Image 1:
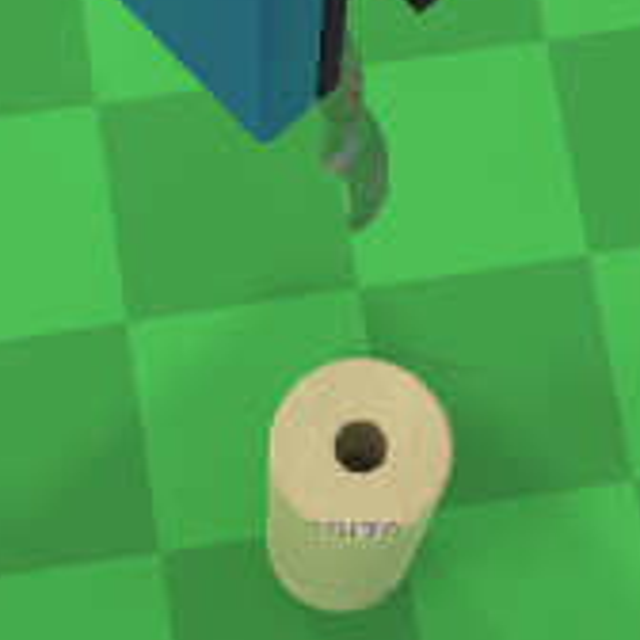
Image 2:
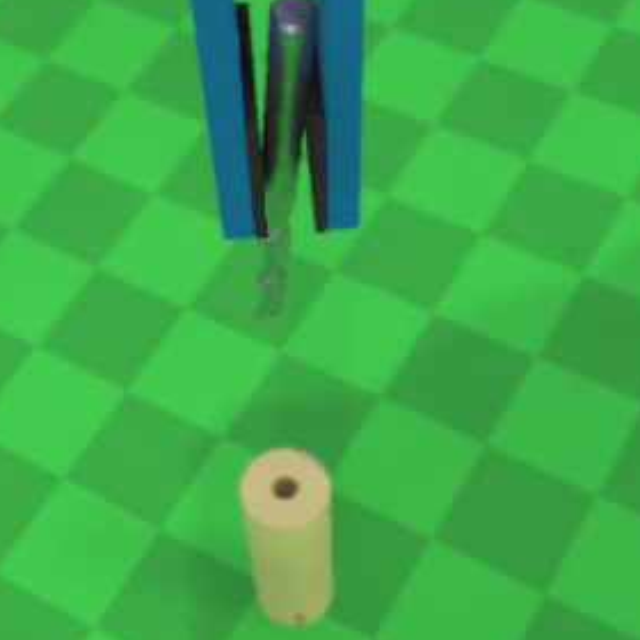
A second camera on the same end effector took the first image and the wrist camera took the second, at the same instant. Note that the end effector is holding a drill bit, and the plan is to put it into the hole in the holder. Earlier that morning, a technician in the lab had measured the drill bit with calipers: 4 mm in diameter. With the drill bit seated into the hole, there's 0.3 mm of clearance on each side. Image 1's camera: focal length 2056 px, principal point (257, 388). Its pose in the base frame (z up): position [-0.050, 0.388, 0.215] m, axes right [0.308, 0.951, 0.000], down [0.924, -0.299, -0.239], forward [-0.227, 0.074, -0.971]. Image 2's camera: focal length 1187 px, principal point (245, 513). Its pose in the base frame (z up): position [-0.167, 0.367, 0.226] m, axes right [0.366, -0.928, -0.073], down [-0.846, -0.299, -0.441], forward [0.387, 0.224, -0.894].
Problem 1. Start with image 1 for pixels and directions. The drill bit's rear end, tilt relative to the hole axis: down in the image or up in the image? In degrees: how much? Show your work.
Leading end at (367, 203)
10 mm back along its center line: (343, 130)
If it were straight, that would be at (377, 142)
The difference has a component of 13.4 px up in the image
At about 17.62 px/mm, that's 13.4 / 17.62 = 0.8 mm
Its rear end leans asin(0.8 / 10) = 5° that way, so its leading end points down in the image
Answer: up, 5°

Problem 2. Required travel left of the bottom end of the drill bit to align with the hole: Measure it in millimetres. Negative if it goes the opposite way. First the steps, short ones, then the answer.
Leading end at (367, 203), hole at (361, 446)
Gap along the axis ≈ 55.0 mm
Pushed straight in, it lands at (333, 416)
Its miss has a component of 27.5 px left
Scale that way ≈ 11.92 px/mm
Offset = 27.5 / 11.92 = 2.3 mm
Answer: -2.3

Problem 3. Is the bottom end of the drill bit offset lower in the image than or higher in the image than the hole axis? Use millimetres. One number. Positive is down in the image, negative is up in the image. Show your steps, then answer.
Leading end at (367, 203), hole at (361, 446)
Gap along the axis ≈ 55.0 mm
Pushed straight in, it lands at (333, 416)
Its miss has a component of 29.4 px up in the image
Scale that way ≈ 11.64 px/mm
Offset = 29.4 / 11.64 = 2.5 mm
Answer: -2.5

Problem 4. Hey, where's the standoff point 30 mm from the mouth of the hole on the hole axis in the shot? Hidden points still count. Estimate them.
(382, 355)

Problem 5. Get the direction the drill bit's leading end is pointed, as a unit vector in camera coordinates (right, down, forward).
[0.18, 0.31, 0.93]

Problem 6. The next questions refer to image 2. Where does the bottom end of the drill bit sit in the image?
(267, 312)

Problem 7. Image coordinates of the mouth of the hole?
(284, 486)

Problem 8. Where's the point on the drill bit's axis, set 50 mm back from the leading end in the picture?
(289, 59)

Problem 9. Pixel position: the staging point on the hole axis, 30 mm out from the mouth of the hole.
(275, 393)

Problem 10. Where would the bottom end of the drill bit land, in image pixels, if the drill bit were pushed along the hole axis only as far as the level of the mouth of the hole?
(286, 504)
